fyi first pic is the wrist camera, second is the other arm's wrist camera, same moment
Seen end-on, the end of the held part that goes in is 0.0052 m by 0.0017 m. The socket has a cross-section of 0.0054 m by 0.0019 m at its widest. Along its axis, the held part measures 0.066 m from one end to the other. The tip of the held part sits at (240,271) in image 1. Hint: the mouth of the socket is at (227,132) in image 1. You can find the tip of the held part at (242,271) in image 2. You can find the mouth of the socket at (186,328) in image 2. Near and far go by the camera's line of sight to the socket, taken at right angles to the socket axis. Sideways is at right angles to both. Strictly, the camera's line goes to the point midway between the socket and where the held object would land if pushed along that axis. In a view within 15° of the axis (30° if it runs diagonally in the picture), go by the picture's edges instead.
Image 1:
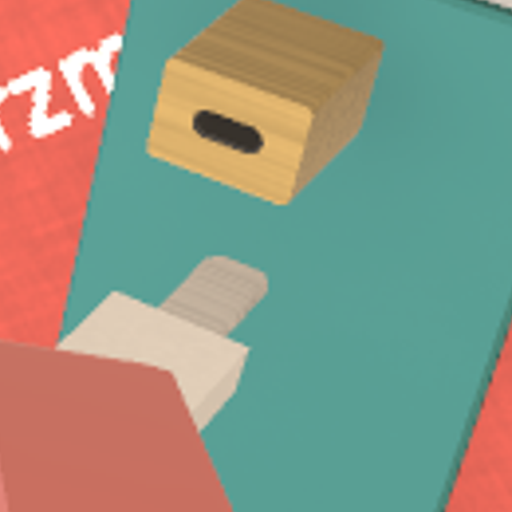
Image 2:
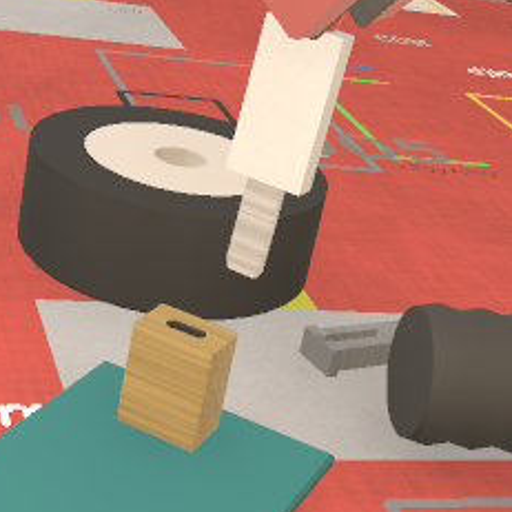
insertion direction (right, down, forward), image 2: [-0.18, 0.90, 0.40]
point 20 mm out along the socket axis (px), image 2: (212,195)
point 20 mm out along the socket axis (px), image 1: (116,234)

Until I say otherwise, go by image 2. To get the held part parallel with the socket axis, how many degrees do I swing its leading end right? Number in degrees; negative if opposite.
3

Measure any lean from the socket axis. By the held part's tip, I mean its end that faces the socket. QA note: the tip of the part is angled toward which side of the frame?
Left

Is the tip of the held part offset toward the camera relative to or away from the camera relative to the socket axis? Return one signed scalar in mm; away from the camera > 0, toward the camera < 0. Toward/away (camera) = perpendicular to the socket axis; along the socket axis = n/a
-5.9

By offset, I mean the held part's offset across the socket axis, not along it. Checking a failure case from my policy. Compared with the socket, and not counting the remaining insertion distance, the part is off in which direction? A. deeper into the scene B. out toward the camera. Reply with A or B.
B
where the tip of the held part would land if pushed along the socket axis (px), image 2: (224,357)

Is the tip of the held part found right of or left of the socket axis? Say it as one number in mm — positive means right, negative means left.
5.8

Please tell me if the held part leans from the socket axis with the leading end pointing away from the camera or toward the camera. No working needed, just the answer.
toward

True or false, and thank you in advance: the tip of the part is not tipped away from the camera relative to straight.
True
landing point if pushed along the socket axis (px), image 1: (305,203)
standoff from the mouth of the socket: 12.8 mm
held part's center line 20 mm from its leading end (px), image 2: (282,127)

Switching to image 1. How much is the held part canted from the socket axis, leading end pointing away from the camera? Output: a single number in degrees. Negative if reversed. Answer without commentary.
4
